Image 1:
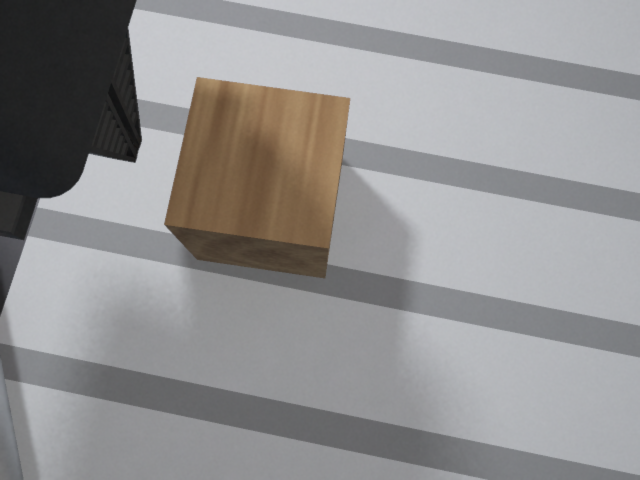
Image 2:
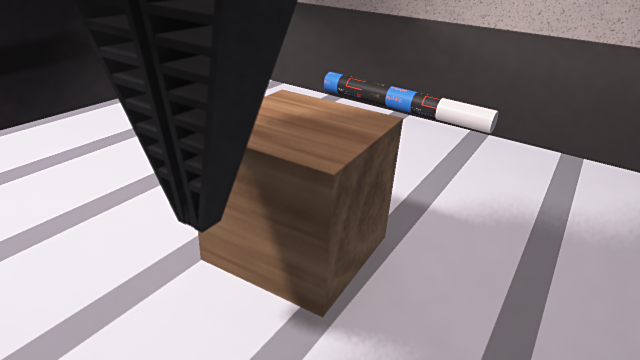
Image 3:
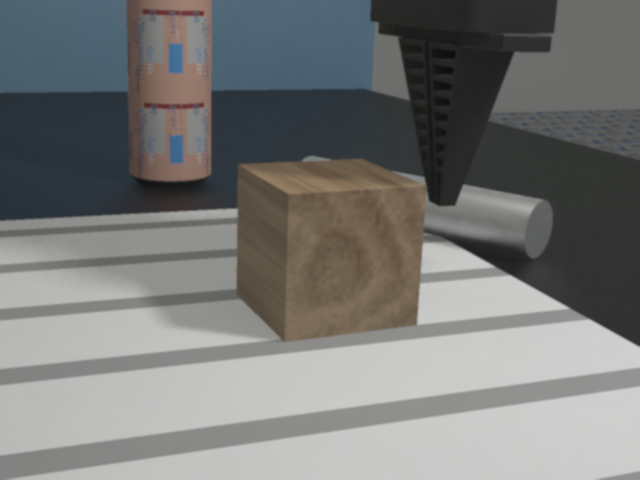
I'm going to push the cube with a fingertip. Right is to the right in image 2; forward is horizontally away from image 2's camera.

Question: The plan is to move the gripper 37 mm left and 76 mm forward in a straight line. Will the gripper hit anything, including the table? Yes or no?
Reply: Yes
